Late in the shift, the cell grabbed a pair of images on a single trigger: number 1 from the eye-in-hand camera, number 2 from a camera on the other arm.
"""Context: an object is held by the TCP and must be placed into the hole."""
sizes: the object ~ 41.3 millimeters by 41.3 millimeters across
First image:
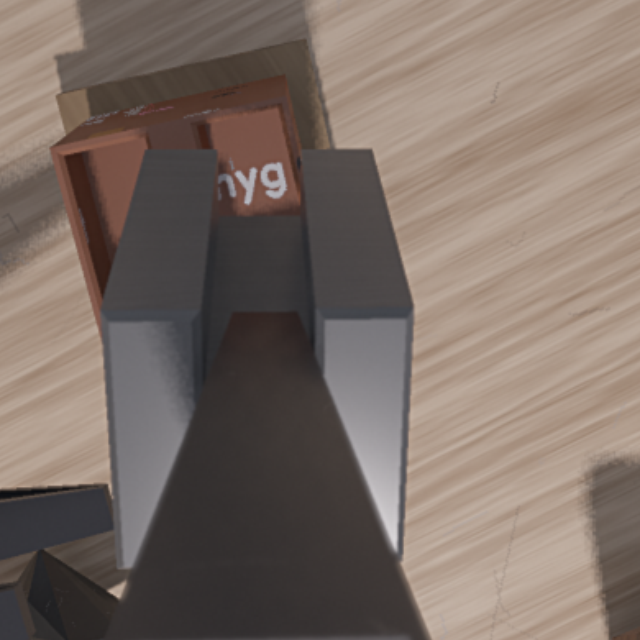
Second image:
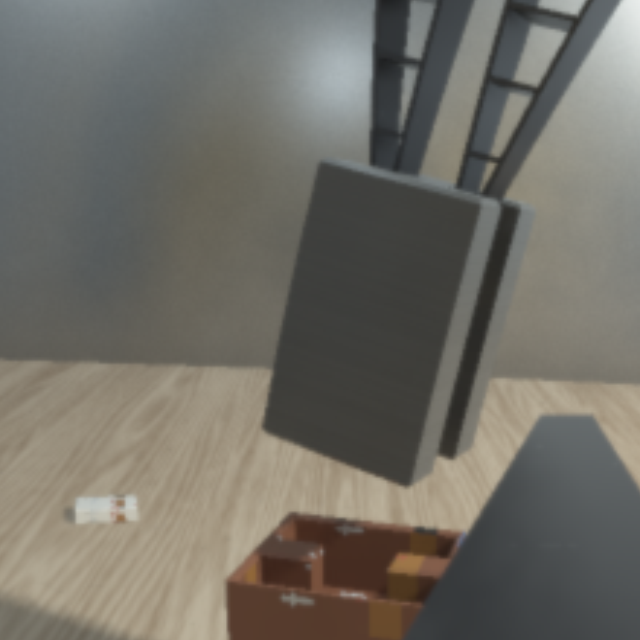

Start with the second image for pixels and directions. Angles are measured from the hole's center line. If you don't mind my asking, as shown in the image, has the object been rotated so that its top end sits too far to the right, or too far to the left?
Its top end sits 9.8° too far to the right.
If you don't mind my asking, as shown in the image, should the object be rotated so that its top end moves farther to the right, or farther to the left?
Its top end should move 9.8° farther to the left.
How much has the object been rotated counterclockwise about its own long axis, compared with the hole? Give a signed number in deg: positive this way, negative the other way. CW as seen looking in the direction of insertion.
-12.6
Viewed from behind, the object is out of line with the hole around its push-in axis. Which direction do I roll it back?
Counterclockwise
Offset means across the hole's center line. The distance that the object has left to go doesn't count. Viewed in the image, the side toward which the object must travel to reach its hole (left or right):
Left
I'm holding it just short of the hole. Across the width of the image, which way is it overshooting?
To the right.
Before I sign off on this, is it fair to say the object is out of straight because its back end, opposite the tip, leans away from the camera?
No
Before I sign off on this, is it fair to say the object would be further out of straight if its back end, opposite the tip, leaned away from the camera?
No
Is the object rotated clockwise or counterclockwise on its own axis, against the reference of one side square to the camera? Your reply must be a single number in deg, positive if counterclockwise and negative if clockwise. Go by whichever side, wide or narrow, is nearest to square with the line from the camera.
-22.7
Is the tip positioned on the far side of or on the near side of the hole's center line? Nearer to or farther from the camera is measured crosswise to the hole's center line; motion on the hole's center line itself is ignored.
Far side
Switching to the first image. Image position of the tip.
(260, 250)
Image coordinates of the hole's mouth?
(196, 237)
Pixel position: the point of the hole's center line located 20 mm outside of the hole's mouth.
(189, 259)
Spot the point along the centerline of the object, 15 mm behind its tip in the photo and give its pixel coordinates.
(260, 284)
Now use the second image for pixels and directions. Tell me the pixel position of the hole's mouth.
(354, 554)
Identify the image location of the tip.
(370, 443)
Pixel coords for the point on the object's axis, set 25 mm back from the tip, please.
(391, 349)
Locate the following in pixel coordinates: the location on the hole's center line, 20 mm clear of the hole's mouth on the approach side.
(355, 478)
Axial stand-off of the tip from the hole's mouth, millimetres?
25.1 mm
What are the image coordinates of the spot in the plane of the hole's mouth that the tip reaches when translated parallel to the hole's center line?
(367, 535)
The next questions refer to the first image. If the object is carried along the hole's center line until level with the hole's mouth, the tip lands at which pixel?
(262, 223)
